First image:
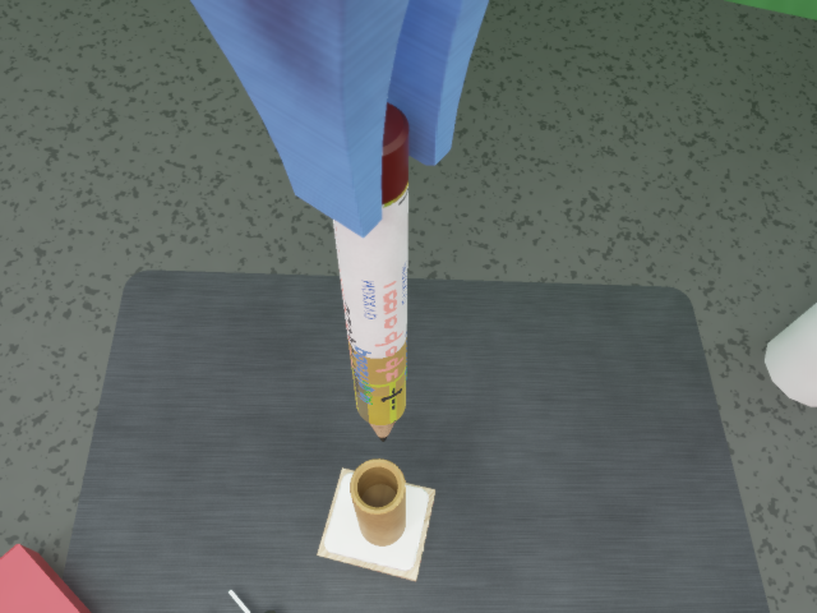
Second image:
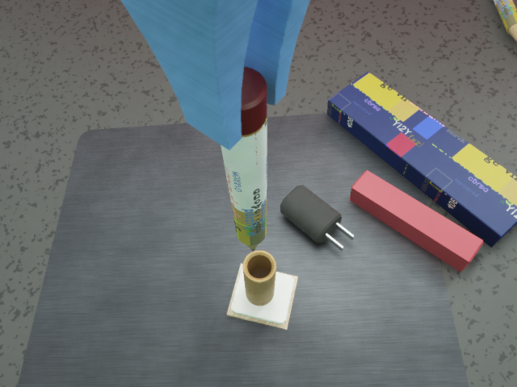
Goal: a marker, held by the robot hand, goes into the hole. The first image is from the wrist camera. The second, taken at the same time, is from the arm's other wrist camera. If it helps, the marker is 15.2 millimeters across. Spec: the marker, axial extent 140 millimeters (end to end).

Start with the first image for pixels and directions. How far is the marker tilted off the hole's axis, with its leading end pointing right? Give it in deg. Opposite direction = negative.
-1
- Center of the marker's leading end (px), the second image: [253, 249]
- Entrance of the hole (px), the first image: [377, 485]
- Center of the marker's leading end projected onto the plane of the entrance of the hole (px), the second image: [254, 272]
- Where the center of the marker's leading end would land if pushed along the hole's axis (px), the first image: [386, 474]

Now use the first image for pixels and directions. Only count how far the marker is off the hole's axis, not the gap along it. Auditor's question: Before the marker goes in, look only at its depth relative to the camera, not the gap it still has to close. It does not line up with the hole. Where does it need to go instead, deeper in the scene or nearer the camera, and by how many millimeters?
Nearer the camera, 4 mm

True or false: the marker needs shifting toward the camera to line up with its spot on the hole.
True
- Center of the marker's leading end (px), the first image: [383, 439]
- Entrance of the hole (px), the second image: [259, 265]
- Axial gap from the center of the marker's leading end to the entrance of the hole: 40 mm
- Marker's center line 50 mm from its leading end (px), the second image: [250, 214]

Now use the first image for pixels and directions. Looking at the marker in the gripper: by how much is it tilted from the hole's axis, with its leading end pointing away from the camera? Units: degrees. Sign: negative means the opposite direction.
-3
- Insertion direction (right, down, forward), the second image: [0.01, 0.48, 0.88]

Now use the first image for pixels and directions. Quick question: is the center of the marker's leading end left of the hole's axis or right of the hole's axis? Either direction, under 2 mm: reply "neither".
Right

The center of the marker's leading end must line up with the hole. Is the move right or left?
Left
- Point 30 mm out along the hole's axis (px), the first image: [374, 461]
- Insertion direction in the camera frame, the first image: [0.00, 0.51, 0.86]
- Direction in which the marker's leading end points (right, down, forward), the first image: [-0.01, 0.55, 0.83]
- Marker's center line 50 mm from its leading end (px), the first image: [379, 370]

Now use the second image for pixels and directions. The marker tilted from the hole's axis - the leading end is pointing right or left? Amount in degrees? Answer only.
Right, 1°
